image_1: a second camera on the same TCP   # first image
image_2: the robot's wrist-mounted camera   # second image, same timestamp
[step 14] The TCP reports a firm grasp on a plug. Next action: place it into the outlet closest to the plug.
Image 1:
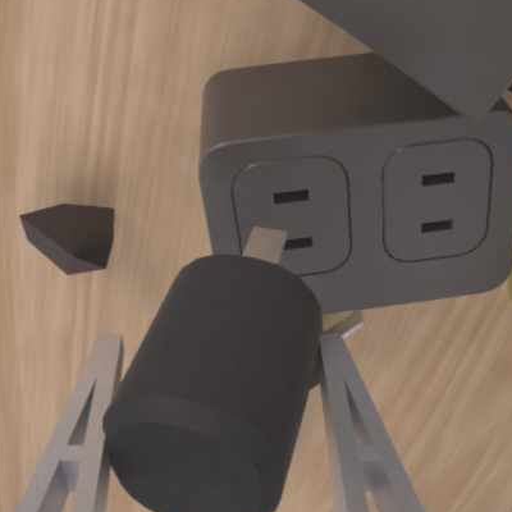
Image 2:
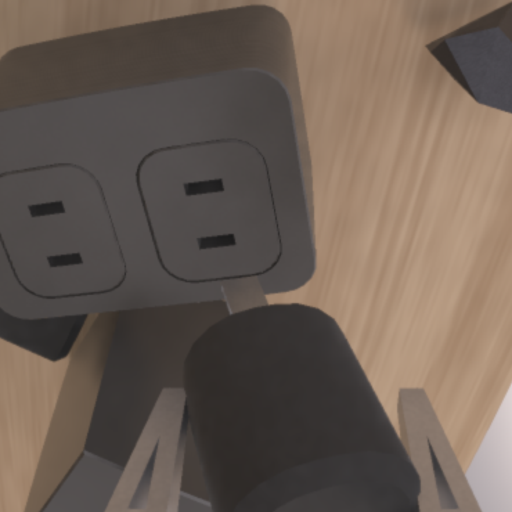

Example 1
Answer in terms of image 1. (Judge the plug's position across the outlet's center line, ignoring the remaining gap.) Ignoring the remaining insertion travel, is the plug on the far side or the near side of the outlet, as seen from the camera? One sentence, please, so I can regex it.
It is on the near side.

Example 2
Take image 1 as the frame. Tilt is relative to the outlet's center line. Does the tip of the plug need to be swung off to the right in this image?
No.

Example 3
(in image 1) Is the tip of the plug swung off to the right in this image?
Yes.

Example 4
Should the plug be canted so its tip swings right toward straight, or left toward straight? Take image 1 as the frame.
Left

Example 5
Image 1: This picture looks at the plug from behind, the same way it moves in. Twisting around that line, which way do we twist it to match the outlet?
Counterclockwise.

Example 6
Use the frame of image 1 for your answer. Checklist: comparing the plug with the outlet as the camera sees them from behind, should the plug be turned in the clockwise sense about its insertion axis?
No

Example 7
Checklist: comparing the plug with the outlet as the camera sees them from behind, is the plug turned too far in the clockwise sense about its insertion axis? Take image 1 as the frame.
Yes

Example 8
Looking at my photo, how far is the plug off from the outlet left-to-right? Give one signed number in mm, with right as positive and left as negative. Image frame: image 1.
-5.8 mm

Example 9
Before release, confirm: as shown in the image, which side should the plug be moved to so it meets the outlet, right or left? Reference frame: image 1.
Right
